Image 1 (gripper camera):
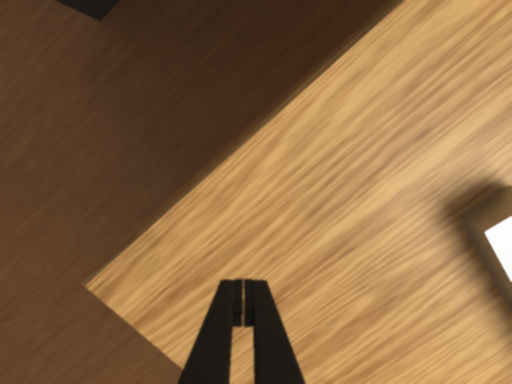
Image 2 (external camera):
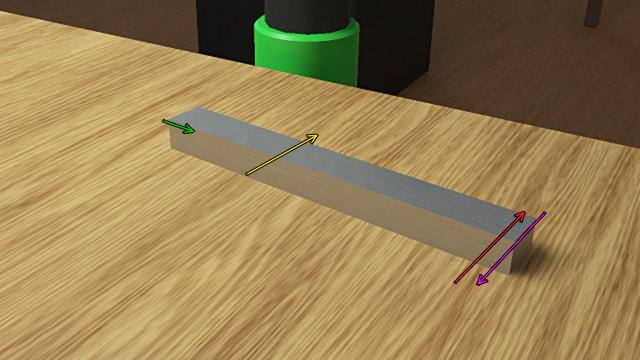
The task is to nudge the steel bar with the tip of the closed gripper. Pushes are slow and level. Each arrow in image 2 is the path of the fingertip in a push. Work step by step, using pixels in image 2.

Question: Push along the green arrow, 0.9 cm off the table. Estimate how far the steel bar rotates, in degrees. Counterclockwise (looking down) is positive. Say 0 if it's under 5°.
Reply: Center of mass: (330, 178)
Path: (163, 120) to (192, 131)
The line of the push goes through the center of mass.
That leaves almost no lever to turn it.
Answer: 0
